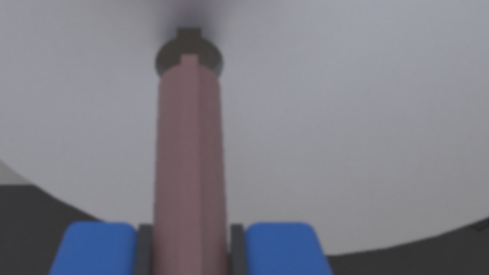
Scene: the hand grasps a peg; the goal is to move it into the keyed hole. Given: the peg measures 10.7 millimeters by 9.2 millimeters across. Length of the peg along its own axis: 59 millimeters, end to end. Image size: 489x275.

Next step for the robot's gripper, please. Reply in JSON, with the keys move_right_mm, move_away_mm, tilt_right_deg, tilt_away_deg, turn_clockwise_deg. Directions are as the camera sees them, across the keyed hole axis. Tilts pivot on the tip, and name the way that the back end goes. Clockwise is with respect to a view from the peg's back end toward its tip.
{"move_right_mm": 0.0, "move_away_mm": 0.0, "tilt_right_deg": 0, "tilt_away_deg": 0, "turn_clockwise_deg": 0}
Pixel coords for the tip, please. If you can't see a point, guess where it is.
(189, 86)
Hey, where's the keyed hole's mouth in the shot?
(189, 64)
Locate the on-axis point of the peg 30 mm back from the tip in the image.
(190, 242)
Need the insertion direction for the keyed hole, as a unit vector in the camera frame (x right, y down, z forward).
[0.00, -0.44, 0.90]
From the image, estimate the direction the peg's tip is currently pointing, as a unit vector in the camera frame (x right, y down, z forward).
[-0.01, -0.44, 0.90]
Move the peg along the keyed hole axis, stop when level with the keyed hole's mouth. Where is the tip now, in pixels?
(189, 64)
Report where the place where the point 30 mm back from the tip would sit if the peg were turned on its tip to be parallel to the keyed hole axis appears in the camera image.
(188, 242)
